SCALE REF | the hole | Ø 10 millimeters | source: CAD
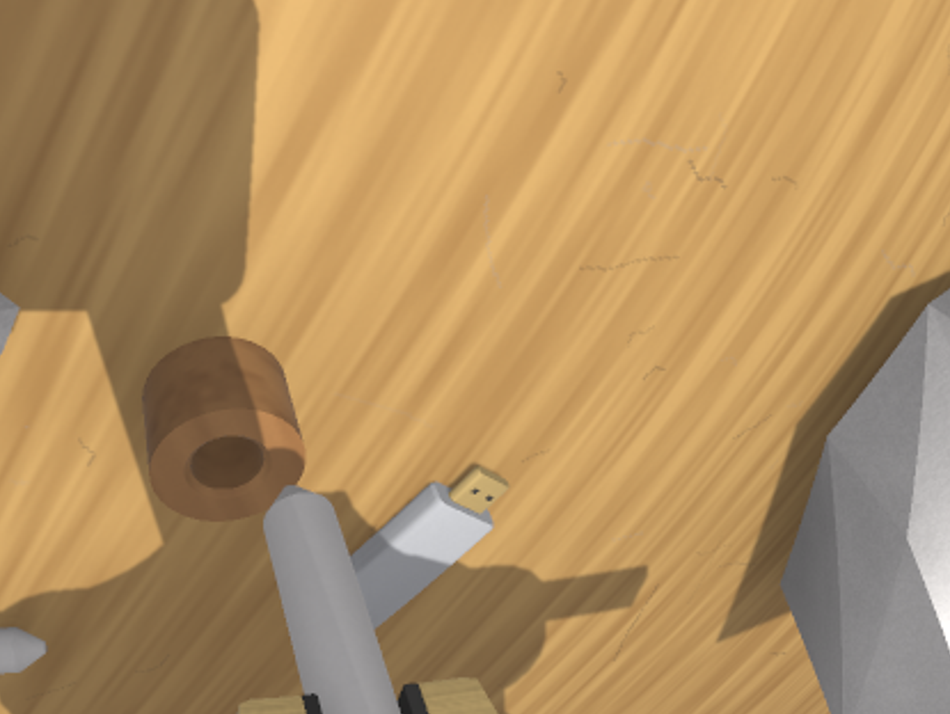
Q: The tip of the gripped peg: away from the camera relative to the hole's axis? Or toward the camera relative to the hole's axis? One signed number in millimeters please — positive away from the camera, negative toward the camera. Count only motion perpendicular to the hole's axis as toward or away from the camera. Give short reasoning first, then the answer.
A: Leading end at [290, 491], hole at [228, 467]
Gap along the axis ≈ 14.6 mm
Pushed straight in, it lands at [271, 412]
Its miss has a component of 44.5 px toward the camera
Scale that way ≈ 5.43 px/mm
Offset = 44.5 / 5.43 = 8.2 mm
Final answer: -8.2

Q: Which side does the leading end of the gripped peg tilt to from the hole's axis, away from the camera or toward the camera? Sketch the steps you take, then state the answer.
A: If it were straight, the gripped peg would be seen about 46° from end-on
It's seen about 44° from end-on
Its back end leans 46 - 44 = 2° toward the camera, so its leading end points away from the camera
Final answer: away
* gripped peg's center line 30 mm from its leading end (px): [346, 686]
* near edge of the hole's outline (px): [222, 442]
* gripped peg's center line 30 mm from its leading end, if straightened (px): [338, 696]
